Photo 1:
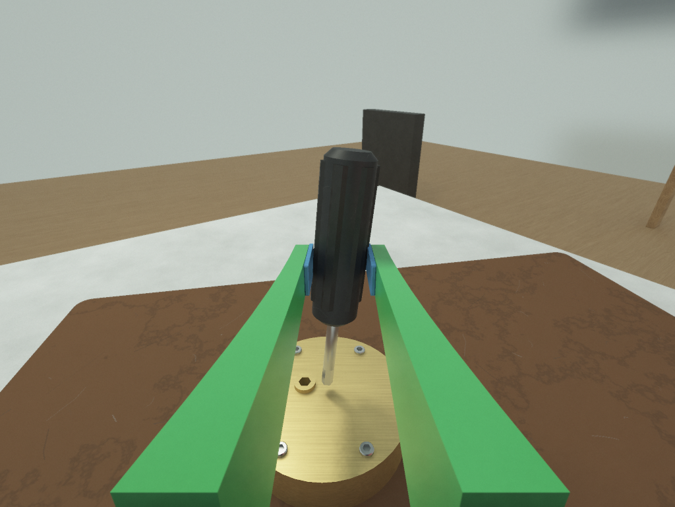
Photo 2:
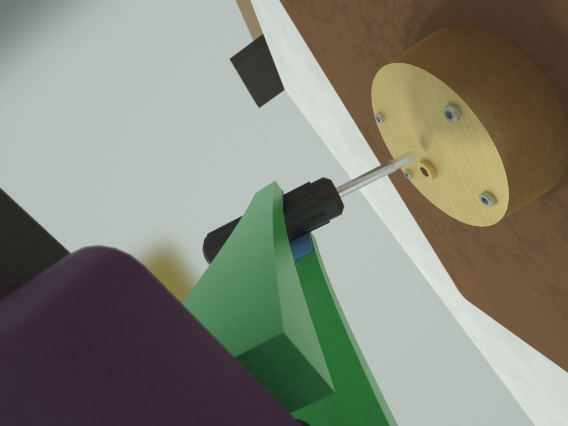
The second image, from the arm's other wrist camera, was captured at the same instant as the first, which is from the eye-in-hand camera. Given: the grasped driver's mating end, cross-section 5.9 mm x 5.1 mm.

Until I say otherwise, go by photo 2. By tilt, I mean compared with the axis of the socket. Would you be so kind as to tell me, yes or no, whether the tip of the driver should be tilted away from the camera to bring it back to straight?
Yes
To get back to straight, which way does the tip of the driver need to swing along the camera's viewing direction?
Away from the camera
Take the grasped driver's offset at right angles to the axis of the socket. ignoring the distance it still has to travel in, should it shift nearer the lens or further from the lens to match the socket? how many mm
further from the lens, 8 mm
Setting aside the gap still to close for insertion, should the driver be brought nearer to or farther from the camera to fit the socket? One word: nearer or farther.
farther
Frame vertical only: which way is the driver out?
Toward the top
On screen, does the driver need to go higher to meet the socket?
No
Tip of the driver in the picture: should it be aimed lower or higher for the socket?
higher
